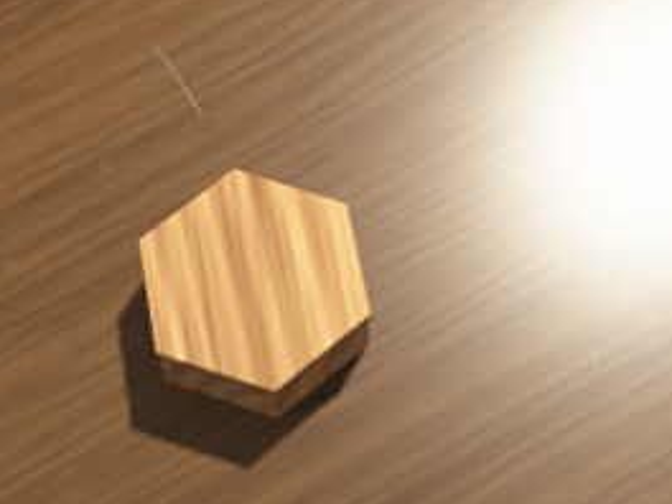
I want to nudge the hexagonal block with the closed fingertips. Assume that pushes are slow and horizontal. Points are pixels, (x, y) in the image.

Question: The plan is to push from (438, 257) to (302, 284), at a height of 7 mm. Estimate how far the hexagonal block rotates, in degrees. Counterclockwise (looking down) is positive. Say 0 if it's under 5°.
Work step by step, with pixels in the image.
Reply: In the image, it goes mostly left.
The center of mass is at (255, 292).
The push's line passes through the center of mass.
Pushing left, through the center of mass, slides it with almost no turn.
Answer: 0
